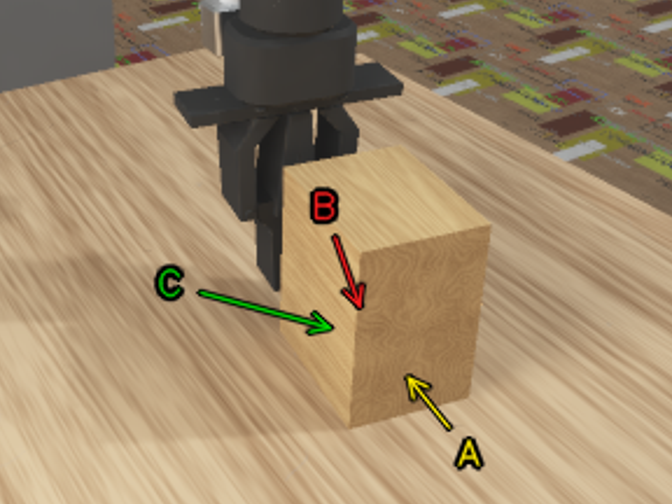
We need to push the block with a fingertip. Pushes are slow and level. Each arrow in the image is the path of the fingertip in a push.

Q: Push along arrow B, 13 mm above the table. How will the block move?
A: It slides along with almost no turn.
